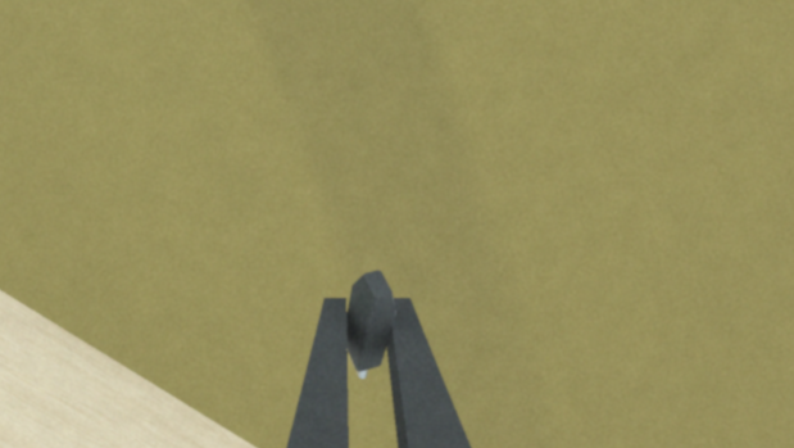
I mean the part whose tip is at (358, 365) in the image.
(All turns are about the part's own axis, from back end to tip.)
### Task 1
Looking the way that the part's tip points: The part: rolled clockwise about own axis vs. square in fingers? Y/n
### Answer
no
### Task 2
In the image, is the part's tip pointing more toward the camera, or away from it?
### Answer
away
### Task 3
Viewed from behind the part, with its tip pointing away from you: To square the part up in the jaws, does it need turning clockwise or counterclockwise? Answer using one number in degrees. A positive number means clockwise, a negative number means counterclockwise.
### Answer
21.2
